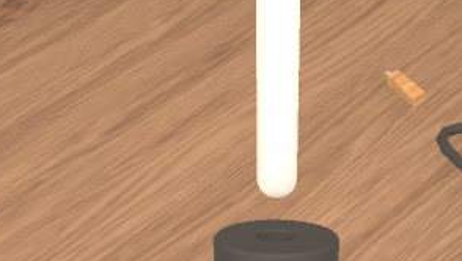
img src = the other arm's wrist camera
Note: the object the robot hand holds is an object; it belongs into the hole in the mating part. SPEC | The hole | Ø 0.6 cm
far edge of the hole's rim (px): (276,229)
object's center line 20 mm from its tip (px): (277,50)
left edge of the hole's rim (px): (256,235)
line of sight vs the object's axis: 77 degrees
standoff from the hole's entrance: 5.7 mm
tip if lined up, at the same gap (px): (276,197)
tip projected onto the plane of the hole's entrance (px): (276,235)
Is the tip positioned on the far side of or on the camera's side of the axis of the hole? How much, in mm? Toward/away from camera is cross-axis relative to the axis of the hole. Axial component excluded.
0.0 mm
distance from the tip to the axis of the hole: 0.0 mm
